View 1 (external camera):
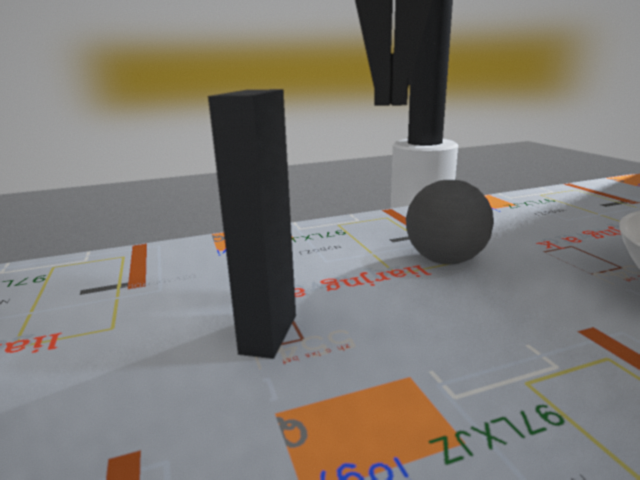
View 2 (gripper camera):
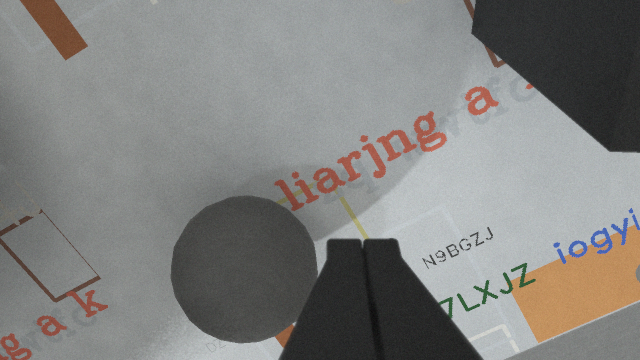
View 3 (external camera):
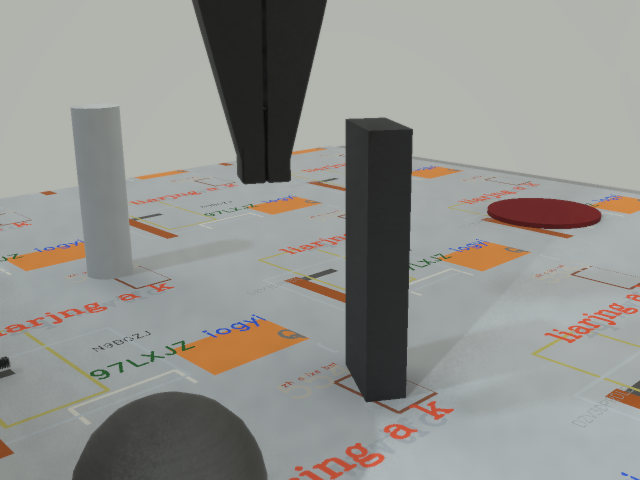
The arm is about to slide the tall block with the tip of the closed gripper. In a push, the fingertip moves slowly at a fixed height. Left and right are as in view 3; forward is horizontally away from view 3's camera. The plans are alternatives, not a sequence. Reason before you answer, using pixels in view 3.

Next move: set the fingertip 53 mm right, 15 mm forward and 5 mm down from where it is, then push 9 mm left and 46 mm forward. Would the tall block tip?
Center of mass: [375, 258]
Path: [413, 183] to [378, 161]
The push is 103 mm up, and the edge of the base is 20 mm past the center of mass.
Tipping takes table friction over about 0.2, and most tables have more.
Answer: Yes.

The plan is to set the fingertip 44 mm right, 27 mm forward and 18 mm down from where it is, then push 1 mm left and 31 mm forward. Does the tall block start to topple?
Center of mass: [375, 258]
Path: [386, 210] to [377, 192]
The push is 90 mm up, and the edge of the base is 20 mm past the center of mass.
Tipping takes table friction over about 0.2, and most tables have more.
Answer: Yes
